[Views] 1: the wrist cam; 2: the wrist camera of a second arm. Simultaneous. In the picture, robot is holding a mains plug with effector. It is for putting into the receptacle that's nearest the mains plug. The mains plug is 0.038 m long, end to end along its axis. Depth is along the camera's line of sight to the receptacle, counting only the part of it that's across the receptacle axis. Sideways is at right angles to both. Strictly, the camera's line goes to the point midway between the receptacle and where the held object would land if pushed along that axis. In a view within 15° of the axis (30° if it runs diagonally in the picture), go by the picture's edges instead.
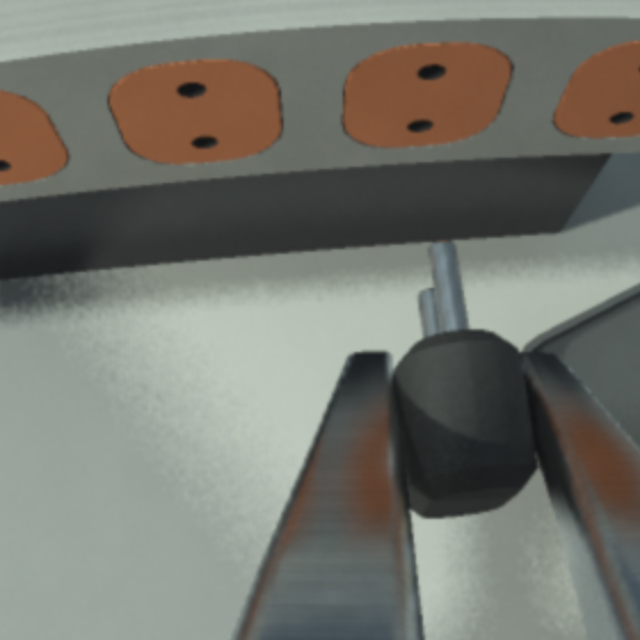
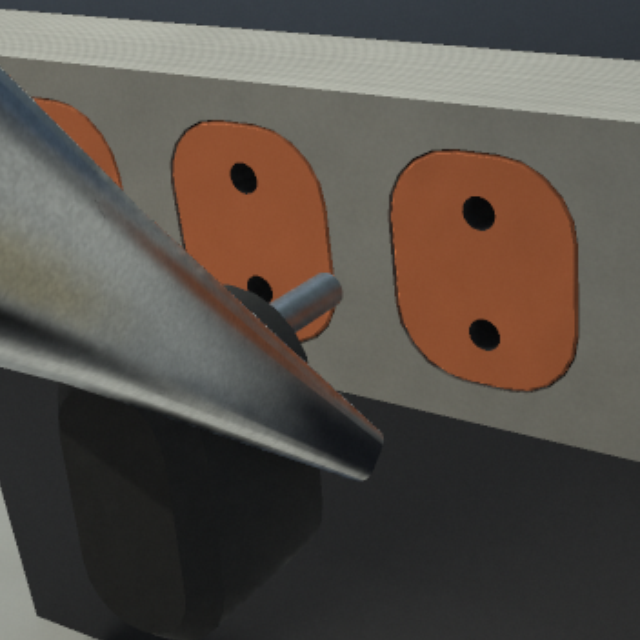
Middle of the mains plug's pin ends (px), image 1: [434, 269]
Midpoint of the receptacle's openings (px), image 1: [425, 100]
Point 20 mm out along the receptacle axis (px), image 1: [441, 202]
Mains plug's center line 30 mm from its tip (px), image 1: [461, 451]
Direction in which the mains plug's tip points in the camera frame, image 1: [-0.10, -0.94, 0.32]
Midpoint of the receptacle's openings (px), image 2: [481, 275]
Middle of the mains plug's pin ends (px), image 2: [335, 360]
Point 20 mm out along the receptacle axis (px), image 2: [411, 337]
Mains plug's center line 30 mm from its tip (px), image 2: [176, 476]
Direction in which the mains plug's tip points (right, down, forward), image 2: [0.48, -0.39, 0.79]
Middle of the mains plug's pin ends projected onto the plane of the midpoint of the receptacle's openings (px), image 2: [461, 255]
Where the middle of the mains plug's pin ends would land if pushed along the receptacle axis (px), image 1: [409, 93]

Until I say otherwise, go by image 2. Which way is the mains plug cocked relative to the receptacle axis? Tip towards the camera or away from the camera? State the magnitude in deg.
Away, 3°

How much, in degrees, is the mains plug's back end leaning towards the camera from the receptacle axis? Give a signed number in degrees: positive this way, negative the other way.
3

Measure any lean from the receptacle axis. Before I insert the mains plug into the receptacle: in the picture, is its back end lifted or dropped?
Lifted

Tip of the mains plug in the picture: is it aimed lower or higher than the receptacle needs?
lower
